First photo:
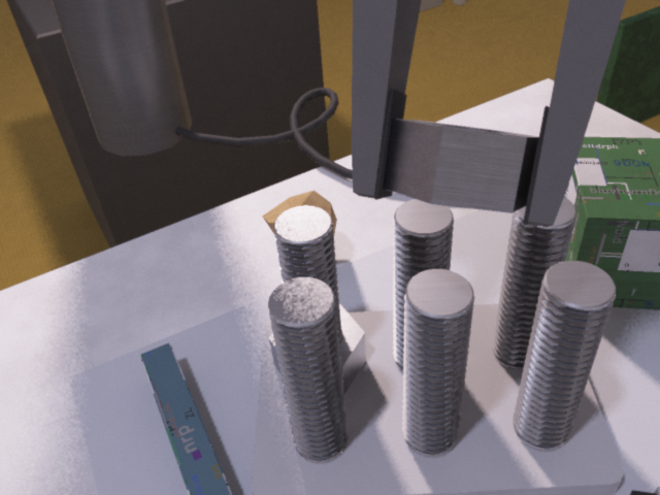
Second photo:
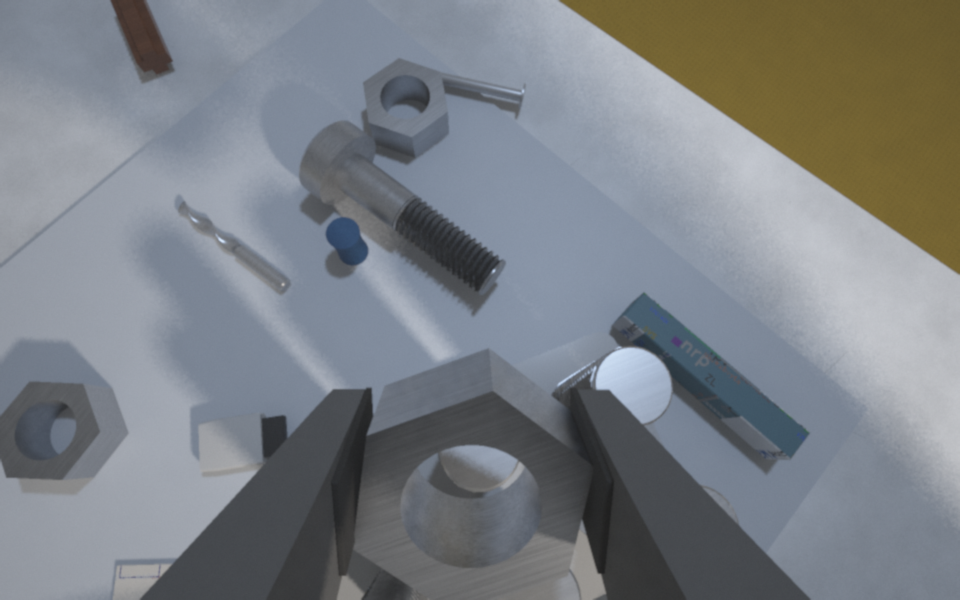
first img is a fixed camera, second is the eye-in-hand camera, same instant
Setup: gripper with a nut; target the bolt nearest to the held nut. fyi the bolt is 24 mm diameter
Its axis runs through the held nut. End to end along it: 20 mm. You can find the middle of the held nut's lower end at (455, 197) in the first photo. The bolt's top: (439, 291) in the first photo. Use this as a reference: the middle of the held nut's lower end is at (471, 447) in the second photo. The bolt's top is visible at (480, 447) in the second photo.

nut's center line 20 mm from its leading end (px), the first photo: (467, 129)
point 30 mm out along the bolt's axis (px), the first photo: (444, 223)
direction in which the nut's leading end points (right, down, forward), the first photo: [-0.12, 0.97, 0.22]
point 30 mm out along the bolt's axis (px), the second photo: (483, 448)
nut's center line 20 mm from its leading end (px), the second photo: (471, 507)
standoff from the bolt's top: 41 mm
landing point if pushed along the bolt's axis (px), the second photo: (469, 446)
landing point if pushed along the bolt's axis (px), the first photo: (448, 293)
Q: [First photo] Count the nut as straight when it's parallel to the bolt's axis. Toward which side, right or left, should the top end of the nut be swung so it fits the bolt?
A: left
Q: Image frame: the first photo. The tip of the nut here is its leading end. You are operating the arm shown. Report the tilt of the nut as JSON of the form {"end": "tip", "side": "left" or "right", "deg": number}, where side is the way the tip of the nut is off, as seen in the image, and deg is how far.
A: {"end": "tip", "side": "left", "deg": 5}
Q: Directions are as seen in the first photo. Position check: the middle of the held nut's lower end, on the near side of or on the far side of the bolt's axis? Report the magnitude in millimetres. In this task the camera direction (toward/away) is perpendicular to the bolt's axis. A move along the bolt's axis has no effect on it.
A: near side, 1 mm
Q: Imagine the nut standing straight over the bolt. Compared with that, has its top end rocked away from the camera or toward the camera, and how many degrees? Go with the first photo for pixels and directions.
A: Away from the camera, 29 degrees.
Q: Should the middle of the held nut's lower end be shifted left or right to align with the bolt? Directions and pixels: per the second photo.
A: right
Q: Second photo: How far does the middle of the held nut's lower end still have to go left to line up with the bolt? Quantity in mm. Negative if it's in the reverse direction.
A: -3
